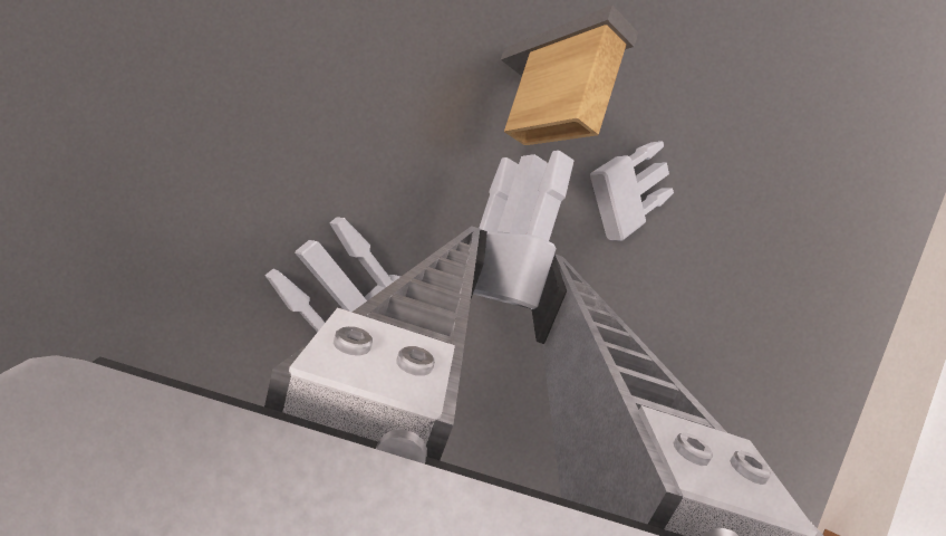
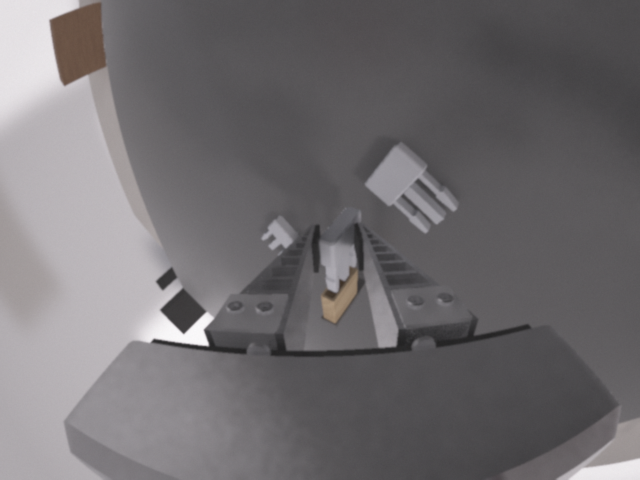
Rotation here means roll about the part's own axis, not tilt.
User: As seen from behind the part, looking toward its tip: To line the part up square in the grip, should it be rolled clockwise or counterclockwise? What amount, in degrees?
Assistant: counterclockwise, 32°
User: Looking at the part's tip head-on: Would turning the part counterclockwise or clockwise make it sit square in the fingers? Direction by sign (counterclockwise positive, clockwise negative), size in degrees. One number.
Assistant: -32
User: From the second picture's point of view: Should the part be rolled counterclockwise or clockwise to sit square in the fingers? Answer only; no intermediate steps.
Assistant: counterclockwise
